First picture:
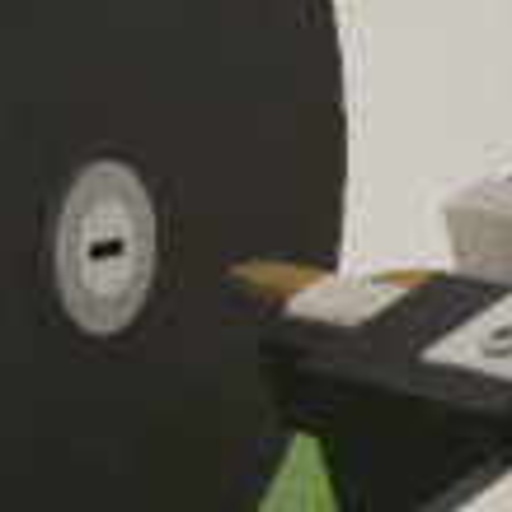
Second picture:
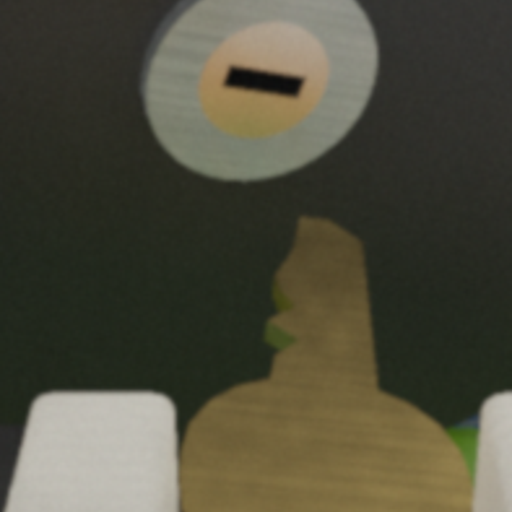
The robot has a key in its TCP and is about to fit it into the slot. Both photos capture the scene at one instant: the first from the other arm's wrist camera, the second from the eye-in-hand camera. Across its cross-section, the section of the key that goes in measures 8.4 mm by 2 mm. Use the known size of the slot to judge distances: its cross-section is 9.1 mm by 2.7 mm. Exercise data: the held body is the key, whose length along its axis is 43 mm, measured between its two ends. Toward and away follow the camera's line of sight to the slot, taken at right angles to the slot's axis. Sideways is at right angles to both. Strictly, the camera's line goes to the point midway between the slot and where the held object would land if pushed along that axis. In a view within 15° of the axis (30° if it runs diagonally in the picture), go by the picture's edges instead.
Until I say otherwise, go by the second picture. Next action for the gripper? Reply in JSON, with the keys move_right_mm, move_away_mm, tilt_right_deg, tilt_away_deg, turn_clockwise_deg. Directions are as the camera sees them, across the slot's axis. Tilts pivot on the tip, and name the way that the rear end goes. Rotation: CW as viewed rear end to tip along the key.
{"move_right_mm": 2.7, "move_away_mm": 0.3, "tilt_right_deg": 13, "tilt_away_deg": 13, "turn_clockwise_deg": 12}
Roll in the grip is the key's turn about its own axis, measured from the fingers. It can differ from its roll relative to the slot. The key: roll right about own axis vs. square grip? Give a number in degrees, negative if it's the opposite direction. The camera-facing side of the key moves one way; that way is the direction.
8
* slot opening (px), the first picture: [107, 249]
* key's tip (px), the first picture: [234, 275]
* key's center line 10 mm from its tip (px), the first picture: [280, 284]
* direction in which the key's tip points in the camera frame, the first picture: [-0.63, -0.27, 0.73]
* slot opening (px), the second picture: [264, 81]
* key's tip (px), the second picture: [312, 227]
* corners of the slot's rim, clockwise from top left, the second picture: [229, 64], [306, 77], [297, 98], [221, 86]
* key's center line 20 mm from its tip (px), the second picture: [319, 370]
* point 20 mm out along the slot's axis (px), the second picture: [326, 192]
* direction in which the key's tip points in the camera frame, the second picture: [0.00, -0.46, 0.89]
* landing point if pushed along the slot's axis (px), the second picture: [240, 92]
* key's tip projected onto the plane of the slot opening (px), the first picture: [99, 262]
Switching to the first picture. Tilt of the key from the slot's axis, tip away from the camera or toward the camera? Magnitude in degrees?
away, 18°
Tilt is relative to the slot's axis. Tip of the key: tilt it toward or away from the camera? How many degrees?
Toward, 18°
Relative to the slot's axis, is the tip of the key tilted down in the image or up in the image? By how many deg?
up, 4°
